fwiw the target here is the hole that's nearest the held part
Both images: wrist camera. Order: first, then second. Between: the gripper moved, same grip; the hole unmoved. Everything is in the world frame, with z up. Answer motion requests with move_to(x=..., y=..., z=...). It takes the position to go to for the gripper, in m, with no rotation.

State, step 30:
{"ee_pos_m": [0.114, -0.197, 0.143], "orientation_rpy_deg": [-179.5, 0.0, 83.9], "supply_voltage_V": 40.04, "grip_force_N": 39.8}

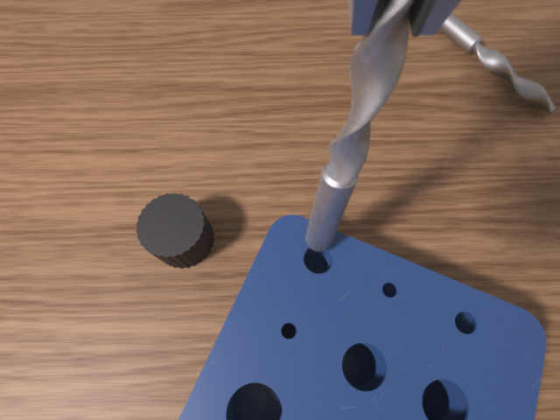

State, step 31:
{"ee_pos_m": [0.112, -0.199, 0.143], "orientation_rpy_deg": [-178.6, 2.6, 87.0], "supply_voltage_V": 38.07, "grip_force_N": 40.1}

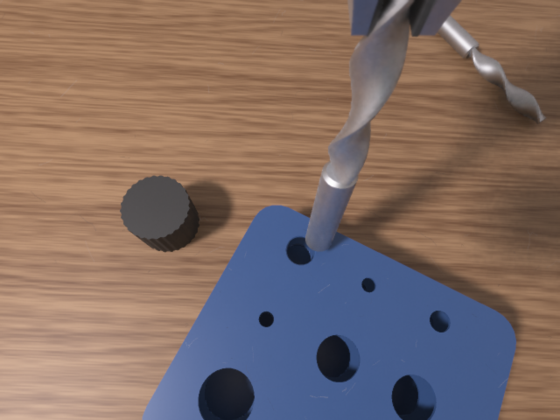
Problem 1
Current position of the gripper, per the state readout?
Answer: [0.112, -0.199, 0.143]
